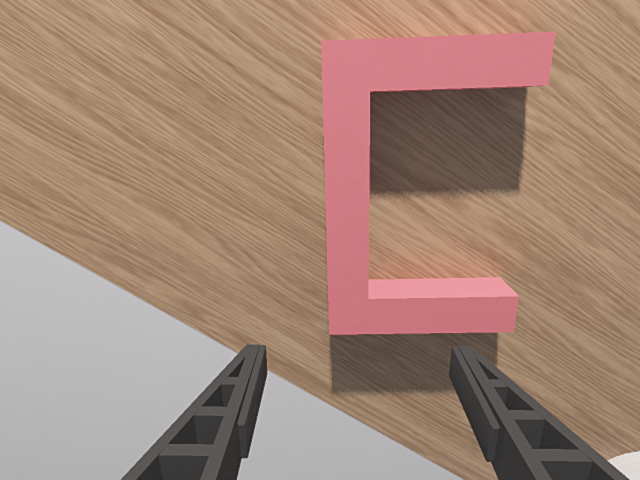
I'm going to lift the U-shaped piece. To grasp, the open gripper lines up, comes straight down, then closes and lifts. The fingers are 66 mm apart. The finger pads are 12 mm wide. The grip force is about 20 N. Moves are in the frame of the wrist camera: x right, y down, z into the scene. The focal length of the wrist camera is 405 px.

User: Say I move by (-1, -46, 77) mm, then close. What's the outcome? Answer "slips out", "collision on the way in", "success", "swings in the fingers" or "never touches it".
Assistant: never touches it

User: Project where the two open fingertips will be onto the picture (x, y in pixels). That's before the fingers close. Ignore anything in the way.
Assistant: (282, 235) and (402, 235)

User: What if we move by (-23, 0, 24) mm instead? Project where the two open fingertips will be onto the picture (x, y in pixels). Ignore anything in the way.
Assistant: (219, 342) and (375, 343)

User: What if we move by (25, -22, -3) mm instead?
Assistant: (335, 299) and (522, 300)

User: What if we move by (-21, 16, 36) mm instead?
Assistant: (230, 370) and (376, 371)
